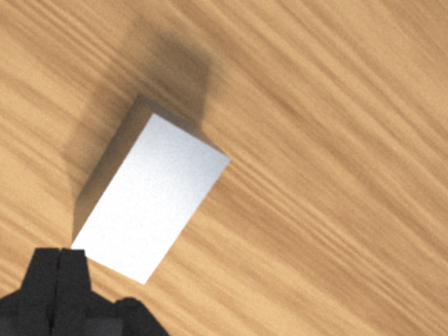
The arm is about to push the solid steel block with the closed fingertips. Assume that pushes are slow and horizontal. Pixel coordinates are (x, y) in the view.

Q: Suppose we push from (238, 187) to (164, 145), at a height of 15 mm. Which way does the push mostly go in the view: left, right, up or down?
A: left

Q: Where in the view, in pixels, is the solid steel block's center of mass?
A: (141, 184)

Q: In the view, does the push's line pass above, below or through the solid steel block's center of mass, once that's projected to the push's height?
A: Above it

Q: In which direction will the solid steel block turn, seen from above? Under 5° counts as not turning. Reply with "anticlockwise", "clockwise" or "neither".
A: anticlockwise
